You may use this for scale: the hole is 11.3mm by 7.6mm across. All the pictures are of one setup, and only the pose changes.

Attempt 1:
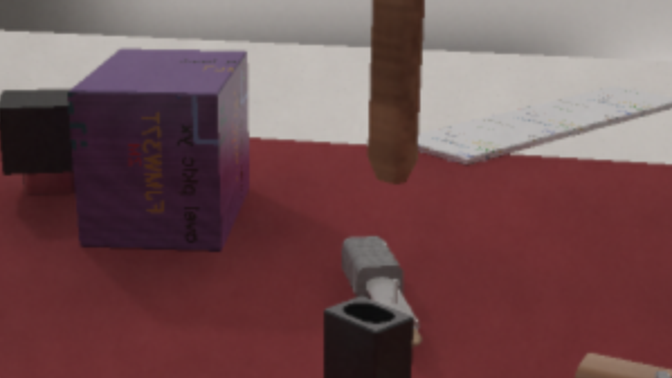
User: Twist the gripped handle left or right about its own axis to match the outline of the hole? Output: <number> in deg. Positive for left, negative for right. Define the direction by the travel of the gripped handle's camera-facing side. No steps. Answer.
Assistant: 1
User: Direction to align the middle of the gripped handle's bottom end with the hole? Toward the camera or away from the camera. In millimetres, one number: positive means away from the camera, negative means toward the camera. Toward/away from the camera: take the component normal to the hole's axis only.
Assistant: 3
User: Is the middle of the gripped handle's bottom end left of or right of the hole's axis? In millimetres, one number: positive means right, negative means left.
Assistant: 3
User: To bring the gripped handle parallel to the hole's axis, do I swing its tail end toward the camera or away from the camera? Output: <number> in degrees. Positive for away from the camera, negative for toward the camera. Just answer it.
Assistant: 0
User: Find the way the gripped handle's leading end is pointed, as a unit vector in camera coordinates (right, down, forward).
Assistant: [0.00, 0.91, 0.41]
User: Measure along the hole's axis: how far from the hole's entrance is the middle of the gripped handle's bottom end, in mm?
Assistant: 28 mm

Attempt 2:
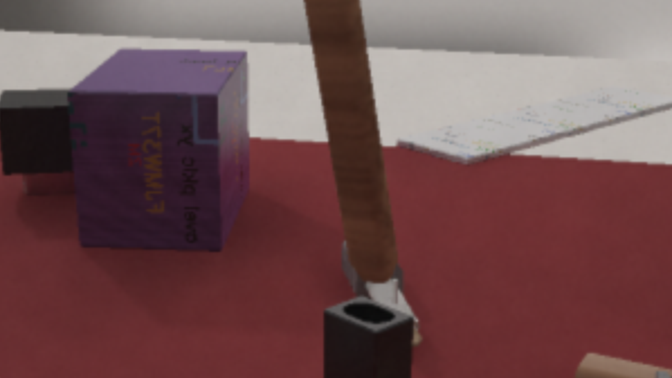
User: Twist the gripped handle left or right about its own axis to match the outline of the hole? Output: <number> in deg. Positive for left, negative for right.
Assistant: 16
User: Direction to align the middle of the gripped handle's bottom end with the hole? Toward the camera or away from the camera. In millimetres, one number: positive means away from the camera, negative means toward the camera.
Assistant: -1
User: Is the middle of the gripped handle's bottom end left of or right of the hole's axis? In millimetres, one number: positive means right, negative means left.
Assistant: 1
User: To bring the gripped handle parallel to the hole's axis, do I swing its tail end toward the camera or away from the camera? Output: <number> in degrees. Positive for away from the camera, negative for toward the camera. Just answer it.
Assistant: 8
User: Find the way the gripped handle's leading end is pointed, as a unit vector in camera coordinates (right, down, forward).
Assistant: [0.17, 0.84, 0.52]
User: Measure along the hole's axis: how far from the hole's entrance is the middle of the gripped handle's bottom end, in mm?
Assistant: 7 mm

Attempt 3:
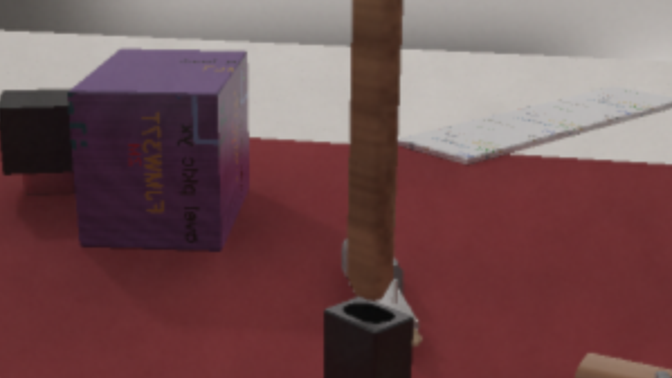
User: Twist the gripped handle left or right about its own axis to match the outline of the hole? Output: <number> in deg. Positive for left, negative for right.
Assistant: 0
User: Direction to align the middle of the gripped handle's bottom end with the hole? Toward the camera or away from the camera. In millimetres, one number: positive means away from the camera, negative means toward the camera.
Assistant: 0
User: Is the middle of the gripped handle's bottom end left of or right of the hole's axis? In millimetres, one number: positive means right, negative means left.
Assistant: 0
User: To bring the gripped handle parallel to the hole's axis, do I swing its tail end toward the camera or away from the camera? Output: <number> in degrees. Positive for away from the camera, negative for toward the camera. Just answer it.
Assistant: 0
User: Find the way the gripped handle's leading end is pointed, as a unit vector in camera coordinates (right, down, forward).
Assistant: [0.00, 0.91, 0.41]
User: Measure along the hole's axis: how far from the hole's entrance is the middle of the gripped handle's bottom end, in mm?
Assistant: 4 mm

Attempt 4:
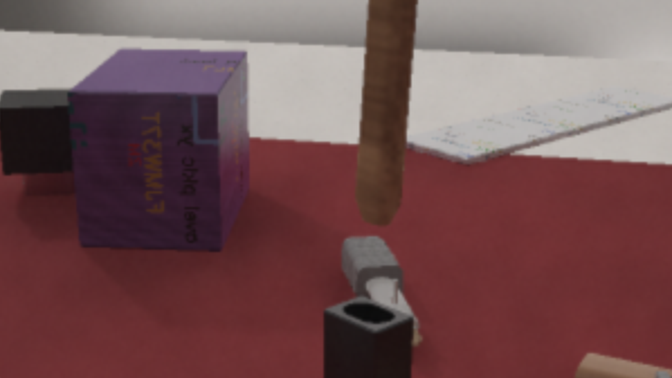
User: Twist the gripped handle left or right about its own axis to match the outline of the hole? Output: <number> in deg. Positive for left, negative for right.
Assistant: -11
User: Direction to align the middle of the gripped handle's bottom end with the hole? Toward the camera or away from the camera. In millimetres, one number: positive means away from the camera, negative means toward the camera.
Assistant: 5
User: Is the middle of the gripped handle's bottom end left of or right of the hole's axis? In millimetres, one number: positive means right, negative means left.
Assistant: 1
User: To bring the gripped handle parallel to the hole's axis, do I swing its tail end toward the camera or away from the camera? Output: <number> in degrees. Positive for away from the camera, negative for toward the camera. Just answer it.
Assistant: -5
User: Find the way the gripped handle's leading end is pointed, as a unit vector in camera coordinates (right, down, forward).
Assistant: [-0.05, 0.94, 0.34]
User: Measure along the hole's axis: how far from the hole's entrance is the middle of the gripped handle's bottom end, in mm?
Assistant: 20 mm

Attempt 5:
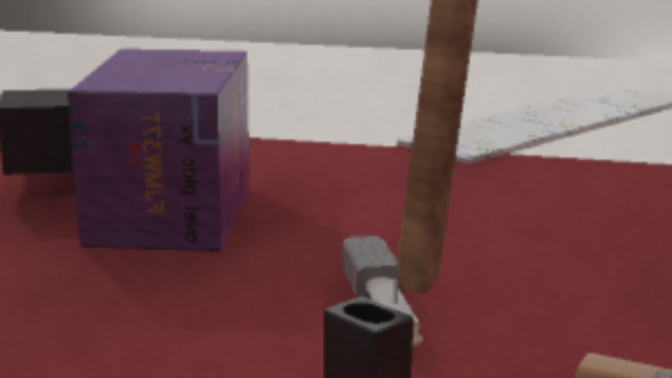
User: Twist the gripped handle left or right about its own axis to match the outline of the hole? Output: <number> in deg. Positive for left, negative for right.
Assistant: -10
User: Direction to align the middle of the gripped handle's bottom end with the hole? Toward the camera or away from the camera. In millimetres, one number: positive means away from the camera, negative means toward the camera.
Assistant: -9
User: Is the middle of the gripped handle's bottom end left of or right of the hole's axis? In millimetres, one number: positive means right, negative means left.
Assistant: 9
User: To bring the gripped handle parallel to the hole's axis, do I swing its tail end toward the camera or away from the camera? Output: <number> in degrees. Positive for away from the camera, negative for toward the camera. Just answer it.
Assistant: -6
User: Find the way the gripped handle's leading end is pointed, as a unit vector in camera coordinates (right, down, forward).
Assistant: [-0.10, 0.94, 0.32]
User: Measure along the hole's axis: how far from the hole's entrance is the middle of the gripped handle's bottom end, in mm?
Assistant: 2 mm

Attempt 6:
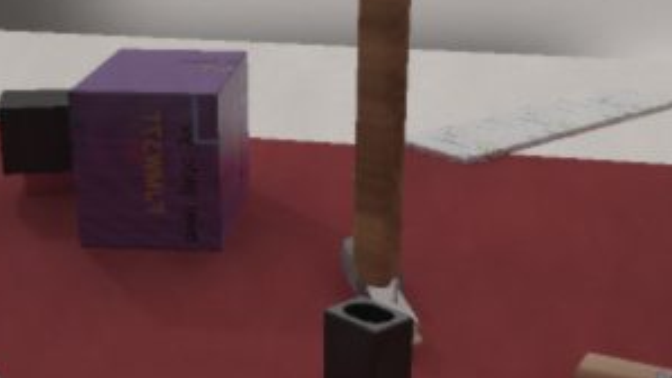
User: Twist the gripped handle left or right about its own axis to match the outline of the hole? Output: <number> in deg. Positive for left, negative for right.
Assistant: 3
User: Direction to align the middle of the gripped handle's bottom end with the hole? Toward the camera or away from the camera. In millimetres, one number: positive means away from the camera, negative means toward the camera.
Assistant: 1
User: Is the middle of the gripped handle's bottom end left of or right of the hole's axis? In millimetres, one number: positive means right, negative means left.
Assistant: 1
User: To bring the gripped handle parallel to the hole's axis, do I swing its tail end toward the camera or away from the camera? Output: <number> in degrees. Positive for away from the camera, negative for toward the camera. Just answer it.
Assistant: 0
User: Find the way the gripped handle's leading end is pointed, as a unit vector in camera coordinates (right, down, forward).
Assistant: [0.00, 0.91, 0.41]
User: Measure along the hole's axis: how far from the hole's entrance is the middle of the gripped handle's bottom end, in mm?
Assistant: 7 mm

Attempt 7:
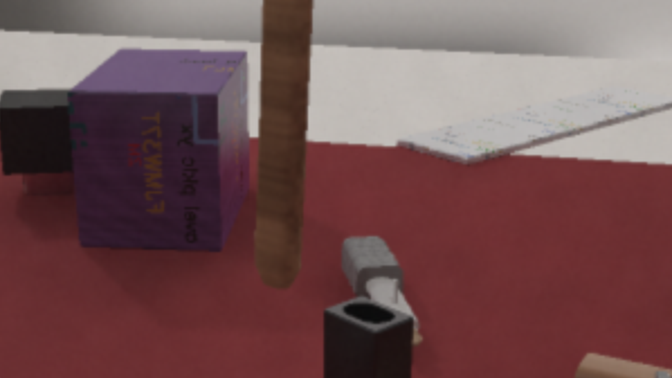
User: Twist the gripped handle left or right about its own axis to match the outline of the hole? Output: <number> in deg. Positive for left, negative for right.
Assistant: 10
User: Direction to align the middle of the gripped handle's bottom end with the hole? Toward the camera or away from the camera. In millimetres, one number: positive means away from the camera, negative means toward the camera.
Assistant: -8
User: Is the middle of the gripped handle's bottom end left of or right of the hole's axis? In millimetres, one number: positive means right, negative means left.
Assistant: -18
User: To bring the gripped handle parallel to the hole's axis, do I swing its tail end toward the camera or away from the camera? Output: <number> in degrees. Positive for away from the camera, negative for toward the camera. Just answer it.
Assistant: -1
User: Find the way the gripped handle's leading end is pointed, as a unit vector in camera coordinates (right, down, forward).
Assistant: [-0.04, 0.92, 0.40]
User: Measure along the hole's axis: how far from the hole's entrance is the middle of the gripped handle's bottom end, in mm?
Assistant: 3 mm

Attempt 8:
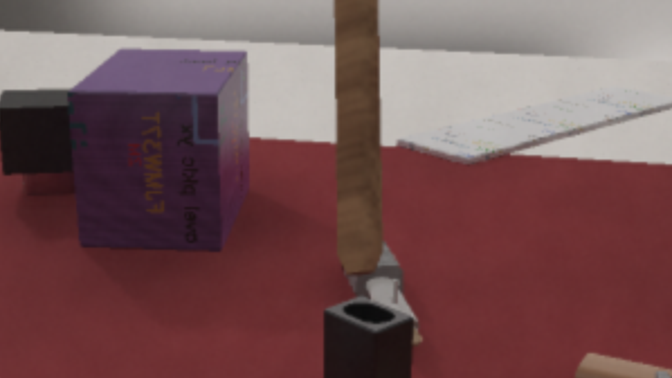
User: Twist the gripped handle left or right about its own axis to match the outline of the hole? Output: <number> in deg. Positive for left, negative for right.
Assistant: 0
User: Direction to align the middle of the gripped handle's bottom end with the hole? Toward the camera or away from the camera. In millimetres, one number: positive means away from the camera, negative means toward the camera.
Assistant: -3
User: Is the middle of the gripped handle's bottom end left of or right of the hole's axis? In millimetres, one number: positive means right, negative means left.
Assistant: -2
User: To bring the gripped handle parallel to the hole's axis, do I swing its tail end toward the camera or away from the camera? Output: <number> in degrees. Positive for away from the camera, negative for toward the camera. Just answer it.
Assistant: -30
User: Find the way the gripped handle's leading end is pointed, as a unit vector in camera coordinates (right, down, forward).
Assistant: [0.01, 0.99, -0.11]
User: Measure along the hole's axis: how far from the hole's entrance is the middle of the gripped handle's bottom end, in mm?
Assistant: 7 mm
